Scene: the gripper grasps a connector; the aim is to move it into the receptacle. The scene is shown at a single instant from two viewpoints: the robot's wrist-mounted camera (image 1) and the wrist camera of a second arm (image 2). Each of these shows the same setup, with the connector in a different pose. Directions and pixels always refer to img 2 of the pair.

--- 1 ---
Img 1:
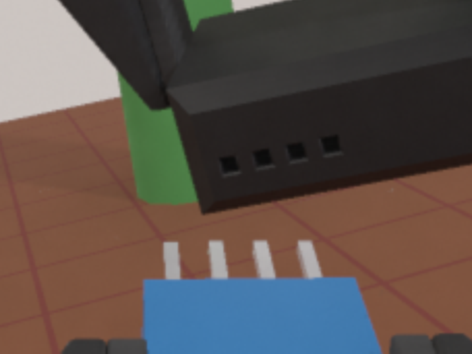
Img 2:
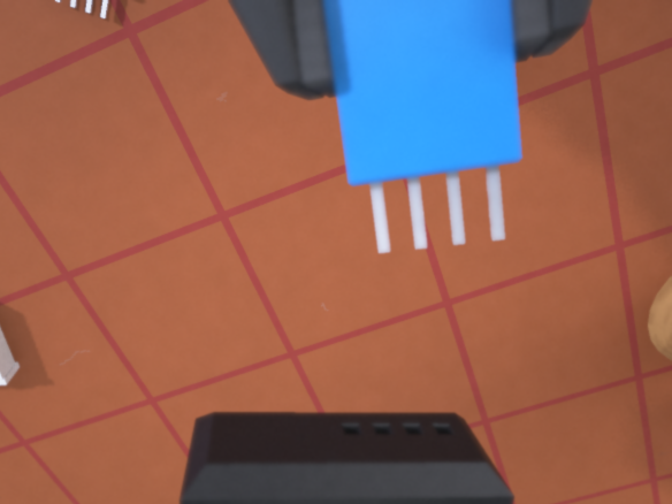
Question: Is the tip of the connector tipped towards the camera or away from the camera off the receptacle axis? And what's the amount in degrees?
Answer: 3° towards
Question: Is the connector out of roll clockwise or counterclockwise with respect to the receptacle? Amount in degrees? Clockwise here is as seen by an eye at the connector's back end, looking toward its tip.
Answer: 18° clockwise
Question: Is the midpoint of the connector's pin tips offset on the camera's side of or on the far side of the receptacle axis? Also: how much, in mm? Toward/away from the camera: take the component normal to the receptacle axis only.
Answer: 2.5 mm to the camera's side
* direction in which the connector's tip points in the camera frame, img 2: [0.15, 0.97, 0.19]

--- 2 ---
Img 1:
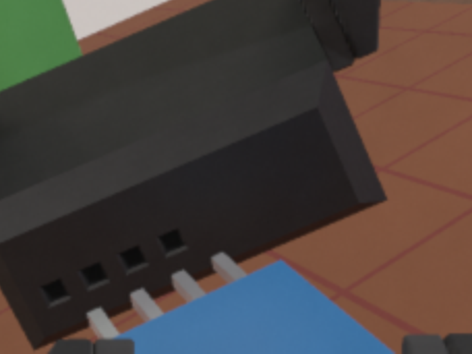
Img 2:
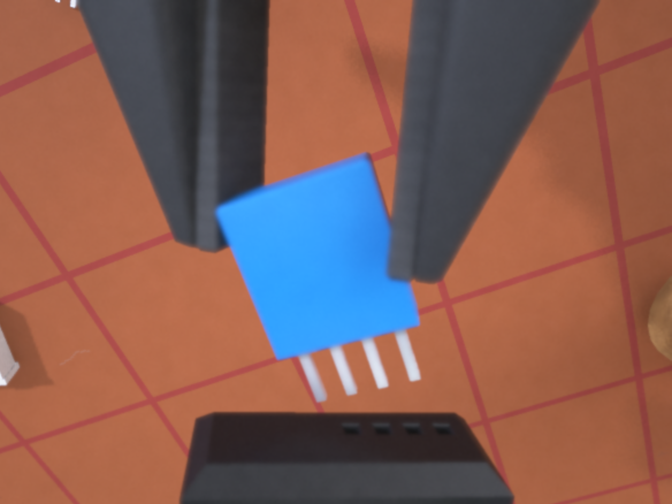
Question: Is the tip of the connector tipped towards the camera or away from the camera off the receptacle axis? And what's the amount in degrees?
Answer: 6° away
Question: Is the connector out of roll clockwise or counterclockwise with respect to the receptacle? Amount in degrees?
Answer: 13° clockwise
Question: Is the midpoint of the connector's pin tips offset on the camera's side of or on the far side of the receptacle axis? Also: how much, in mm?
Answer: 1.1 mm to the camera's side
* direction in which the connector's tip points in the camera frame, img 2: [0.33, 0.89, 0.31]

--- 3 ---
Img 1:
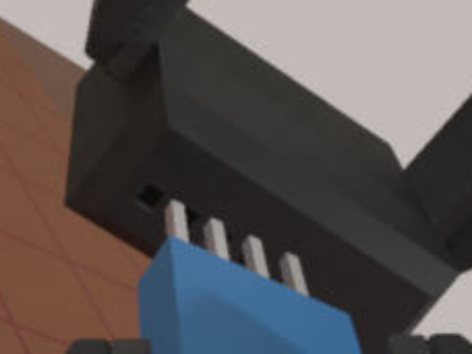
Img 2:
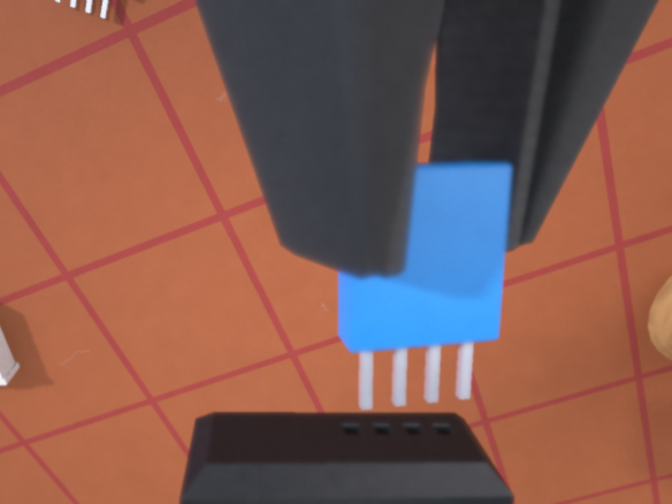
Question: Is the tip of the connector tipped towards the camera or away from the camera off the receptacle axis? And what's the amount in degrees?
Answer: 2° towards
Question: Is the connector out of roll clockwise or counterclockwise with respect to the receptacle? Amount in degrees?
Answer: 6° counterclockwise
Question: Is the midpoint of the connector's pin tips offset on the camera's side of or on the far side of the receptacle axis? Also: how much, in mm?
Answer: 3.4 mm to the camera's side
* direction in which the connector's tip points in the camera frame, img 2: [0.02, 0.97, 0.25]

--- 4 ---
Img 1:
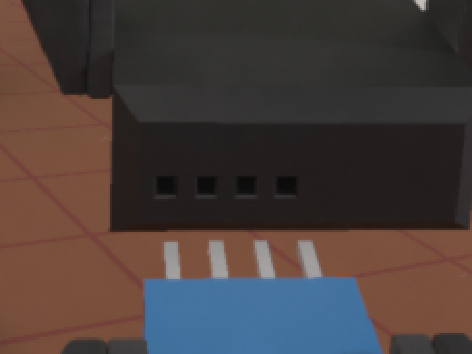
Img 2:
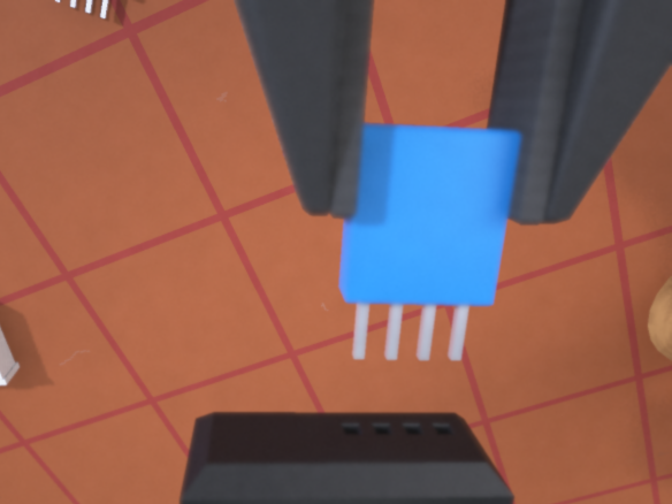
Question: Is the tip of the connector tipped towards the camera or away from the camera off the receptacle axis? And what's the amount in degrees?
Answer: 0°
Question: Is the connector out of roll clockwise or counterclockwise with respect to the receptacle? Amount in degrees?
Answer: 0°
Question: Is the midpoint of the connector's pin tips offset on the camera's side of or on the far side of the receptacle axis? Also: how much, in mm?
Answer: 0.0 mm
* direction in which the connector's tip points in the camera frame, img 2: [-0.05, 0.95, 0.30]

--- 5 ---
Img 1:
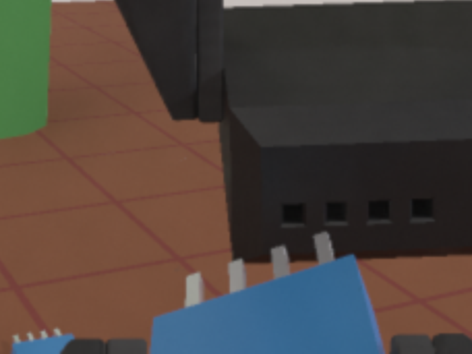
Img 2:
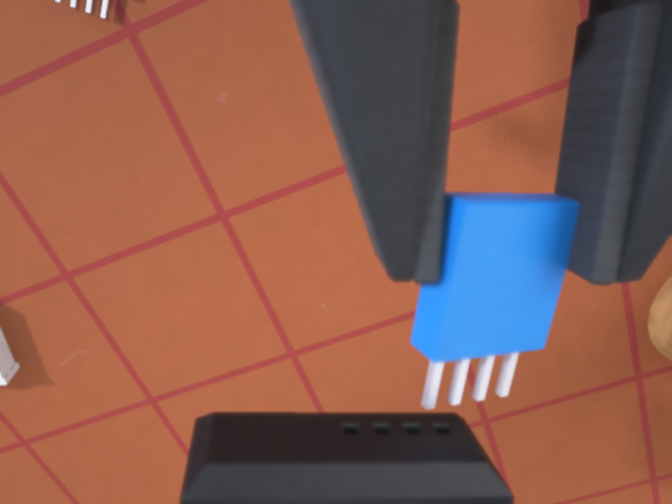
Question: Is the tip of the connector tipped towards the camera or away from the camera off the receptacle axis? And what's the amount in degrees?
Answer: 2° away
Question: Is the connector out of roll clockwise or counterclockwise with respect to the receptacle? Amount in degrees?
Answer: 18° counterclockwise
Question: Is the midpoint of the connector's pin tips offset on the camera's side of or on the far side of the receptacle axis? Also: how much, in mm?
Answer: 5.1 mm to the far side
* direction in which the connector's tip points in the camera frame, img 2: [-0.10, 0.93, 0.35]

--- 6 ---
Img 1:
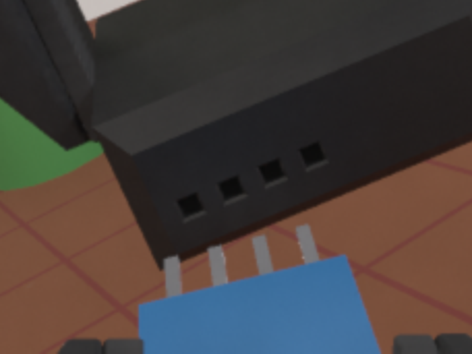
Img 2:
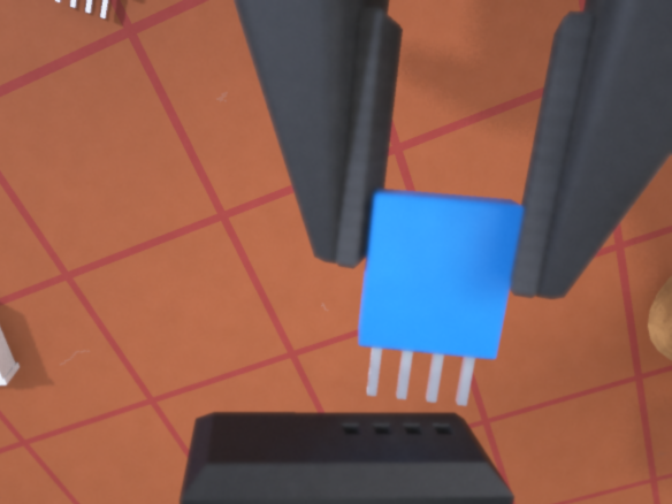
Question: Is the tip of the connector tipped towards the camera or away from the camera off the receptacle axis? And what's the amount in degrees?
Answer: 0°
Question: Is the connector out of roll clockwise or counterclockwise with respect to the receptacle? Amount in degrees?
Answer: 9° clockwise
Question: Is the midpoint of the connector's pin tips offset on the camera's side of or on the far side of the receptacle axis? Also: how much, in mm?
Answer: 4.5 mm to the far side
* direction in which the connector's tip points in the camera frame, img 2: [-0.07, 0.95, 0.30]
